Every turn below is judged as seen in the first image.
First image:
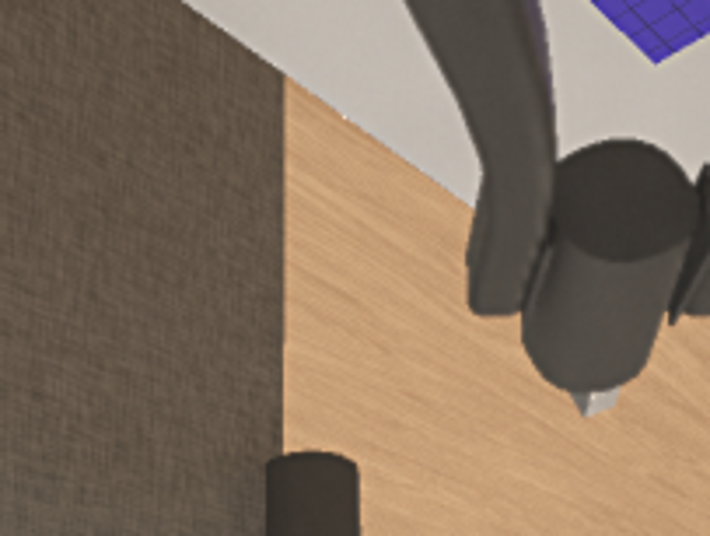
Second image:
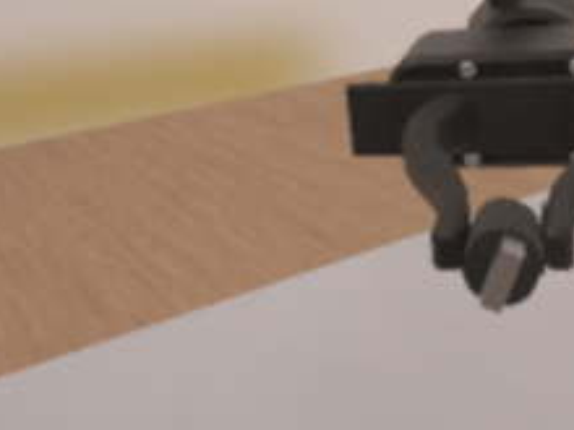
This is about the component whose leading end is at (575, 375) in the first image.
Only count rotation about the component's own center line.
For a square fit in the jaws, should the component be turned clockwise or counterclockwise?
clockwise
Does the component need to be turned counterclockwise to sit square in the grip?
no
